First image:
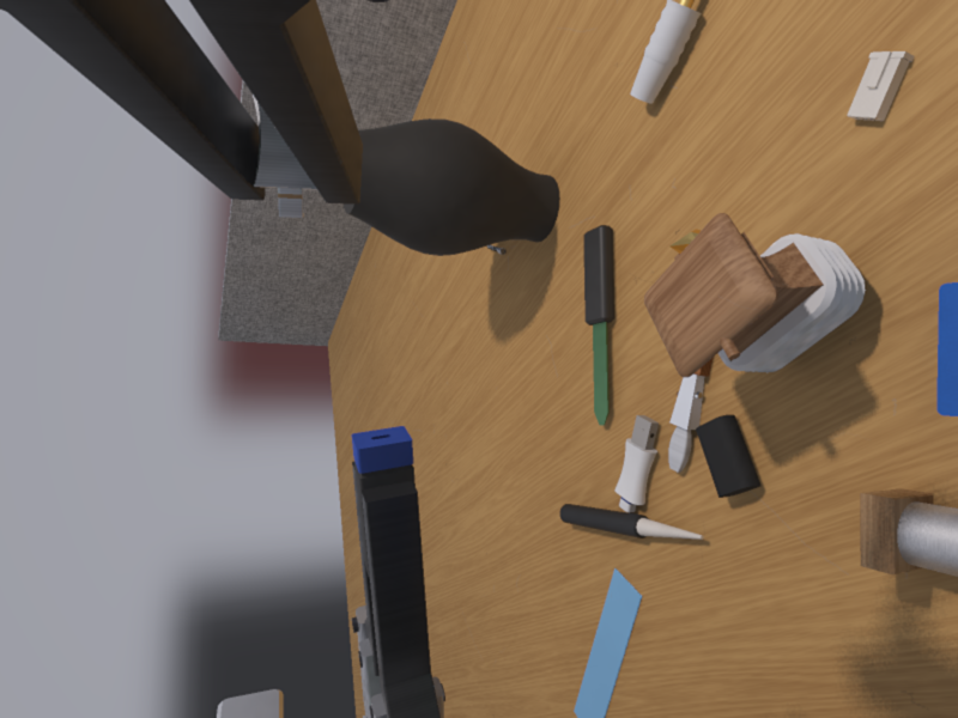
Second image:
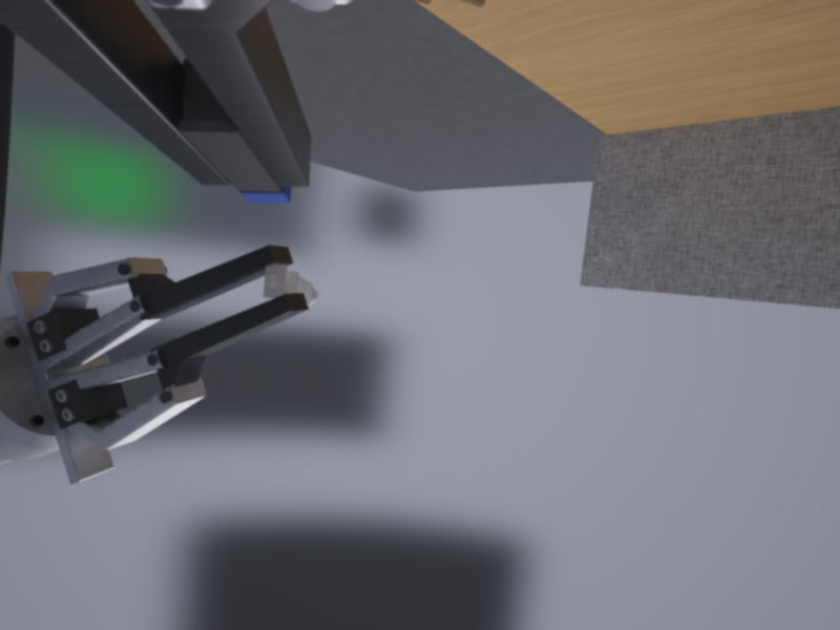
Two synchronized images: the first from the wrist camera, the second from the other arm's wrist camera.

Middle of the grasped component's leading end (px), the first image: (291, 217)
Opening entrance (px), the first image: (381, 436)
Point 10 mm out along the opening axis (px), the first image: (378, 398)
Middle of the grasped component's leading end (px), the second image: (270, 279)
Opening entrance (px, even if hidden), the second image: (270, 175)
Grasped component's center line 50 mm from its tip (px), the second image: (302, 292)
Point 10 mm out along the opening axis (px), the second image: (281, 190)
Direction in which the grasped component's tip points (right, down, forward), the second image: [0.04, -0.04, -1.00]
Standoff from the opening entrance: 53.2 mm
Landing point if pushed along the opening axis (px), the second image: (206, 237)
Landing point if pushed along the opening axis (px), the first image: (321, 473)

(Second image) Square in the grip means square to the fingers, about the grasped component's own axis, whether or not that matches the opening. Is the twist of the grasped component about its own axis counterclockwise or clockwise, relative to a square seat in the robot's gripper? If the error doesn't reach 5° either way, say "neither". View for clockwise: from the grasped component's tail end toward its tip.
Counterclockwise

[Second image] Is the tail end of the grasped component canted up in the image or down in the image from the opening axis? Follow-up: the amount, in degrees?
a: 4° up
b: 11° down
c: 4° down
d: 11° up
a

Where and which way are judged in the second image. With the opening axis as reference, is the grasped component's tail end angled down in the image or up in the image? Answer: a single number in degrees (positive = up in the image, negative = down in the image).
4

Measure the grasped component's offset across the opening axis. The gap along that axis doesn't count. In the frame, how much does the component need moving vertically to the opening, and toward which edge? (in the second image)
15.4 mm, toward the top edge

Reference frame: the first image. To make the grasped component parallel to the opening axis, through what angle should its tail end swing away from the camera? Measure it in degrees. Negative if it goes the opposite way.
0

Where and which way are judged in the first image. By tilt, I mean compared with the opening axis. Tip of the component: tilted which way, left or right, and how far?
4° to the left

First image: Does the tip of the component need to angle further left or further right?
Further right

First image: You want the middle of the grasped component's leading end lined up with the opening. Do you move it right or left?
Right

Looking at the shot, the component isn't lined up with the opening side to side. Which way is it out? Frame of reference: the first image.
Left
